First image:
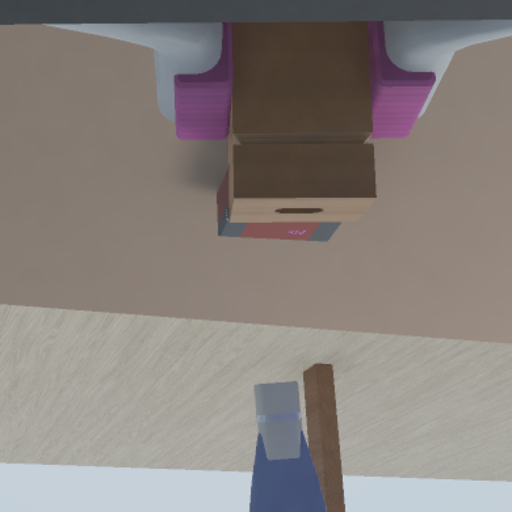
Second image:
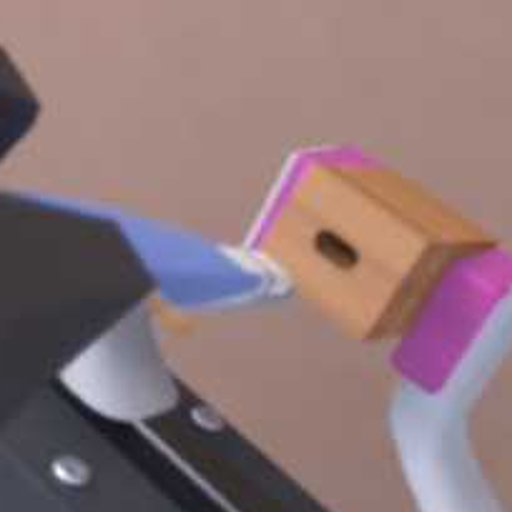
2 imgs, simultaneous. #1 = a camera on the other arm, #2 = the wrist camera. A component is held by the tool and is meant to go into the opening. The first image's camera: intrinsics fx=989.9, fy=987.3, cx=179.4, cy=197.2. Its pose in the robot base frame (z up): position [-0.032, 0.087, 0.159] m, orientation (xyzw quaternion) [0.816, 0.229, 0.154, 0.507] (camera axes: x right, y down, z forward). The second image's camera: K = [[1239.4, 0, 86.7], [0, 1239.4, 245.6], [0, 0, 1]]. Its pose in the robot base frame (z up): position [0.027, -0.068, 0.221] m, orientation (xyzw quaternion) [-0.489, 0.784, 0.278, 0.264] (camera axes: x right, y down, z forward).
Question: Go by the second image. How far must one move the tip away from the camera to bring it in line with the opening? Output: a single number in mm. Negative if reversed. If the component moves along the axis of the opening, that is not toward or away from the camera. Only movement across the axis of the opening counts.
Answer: 3
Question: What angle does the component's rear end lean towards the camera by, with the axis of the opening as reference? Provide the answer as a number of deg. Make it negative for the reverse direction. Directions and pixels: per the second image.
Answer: -1
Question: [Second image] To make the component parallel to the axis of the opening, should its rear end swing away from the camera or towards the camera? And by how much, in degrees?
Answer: 1° towards
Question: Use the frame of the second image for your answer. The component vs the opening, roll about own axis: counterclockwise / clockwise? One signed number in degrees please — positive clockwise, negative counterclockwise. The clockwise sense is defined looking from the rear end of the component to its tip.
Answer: 1
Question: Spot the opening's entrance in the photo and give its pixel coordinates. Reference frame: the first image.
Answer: [299, 210]
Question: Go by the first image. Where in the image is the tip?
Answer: [275, 382]
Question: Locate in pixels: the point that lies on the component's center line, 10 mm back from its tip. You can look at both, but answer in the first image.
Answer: [284, 475]
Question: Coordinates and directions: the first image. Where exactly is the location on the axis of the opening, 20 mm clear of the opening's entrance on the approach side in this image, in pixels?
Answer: [305, 386]
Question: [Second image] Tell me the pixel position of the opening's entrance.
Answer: [335, 249]
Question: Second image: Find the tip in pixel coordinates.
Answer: [270, 272]
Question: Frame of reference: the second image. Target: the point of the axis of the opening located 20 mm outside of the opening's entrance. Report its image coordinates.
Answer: [243, 252]
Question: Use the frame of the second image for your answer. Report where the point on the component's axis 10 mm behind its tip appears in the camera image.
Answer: [212, 265]
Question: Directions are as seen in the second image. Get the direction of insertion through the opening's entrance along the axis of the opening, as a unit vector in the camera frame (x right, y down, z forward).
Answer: [0.59, -0.01, 0.81]
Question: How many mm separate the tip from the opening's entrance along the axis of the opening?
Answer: 20 mm
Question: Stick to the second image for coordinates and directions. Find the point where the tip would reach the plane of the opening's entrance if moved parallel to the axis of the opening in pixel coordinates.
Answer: [359, 268]
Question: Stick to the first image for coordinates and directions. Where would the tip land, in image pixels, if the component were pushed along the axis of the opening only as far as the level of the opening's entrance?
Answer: [271, 210]
